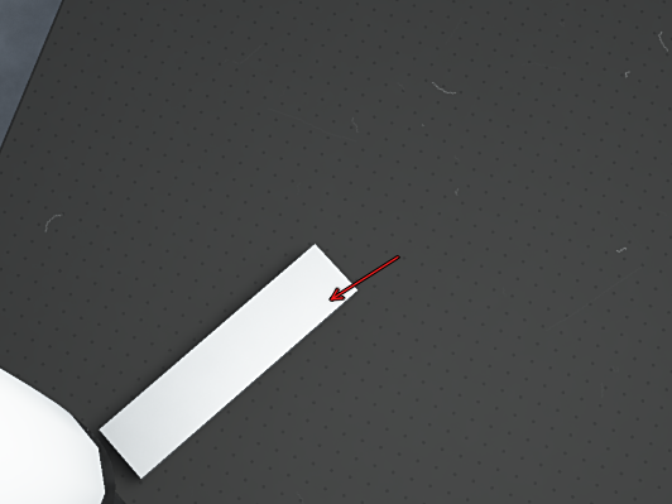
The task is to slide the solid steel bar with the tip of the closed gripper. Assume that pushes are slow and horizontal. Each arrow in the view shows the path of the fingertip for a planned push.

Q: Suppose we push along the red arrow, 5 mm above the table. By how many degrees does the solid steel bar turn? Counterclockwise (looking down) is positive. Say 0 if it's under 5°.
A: 0
